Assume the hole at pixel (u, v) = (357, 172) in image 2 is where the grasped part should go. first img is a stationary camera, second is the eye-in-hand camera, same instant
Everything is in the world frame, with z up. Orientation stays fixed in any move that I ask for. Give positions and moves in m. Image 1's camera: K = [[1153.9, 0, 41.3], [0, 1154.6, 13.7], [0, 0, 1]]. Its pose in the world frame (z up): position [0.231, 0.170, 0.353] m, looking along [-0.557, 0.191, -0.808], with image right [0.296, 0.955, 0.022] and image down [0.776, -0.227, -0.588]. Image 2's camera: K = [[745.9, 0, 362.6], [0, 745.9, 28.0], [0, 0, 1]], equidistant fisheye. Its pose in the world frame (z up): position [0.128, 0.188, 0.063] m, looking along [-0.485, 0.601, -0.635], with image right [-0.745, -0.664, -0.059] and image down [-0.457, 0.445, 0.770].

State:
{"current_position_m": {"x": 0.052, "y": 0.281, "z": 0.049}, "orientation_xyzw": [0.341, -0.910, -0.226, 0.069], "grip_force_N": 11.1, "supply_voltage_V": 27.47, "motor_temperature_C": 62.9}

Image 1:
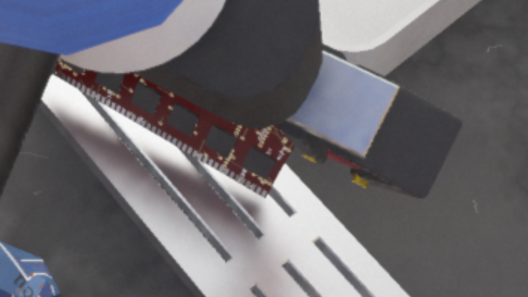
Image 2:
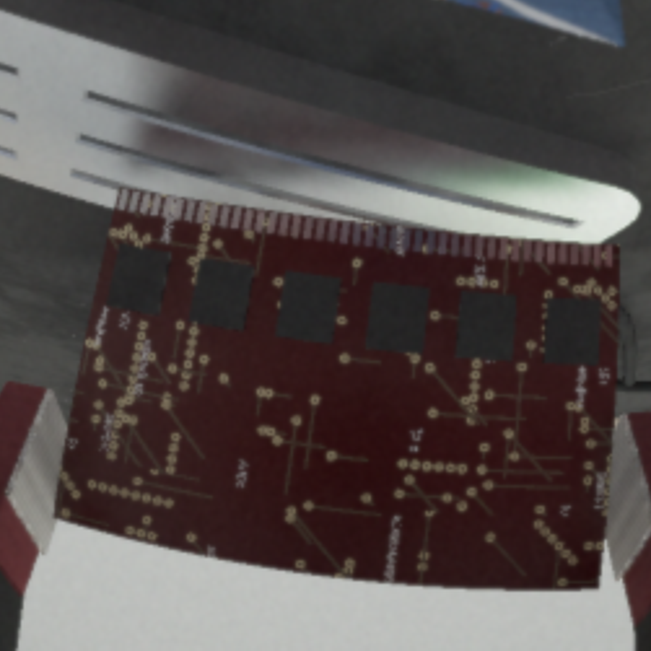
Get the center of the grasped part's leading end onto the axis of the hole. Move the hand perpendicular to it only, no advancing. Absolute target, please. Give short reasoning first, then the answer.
Now at {"x": 0.052, "y": 0.281, "z": 0.049}
Move by {"x": 0.007, "y": -0.005, "z": 0.000}
x: 0.052 + 0.007 = 0.059
y: 0.281 - 0.005 = 0.276
z: 0.049 + 0.000 = 0.049
Answer: {"x": 0.059, "y": 0.276, "z": 0.049}

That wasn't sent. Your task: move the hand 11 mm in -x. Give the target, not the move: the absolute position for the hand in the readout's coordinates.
{"x": 0.041, "y": 0.281, "z": 0.049}
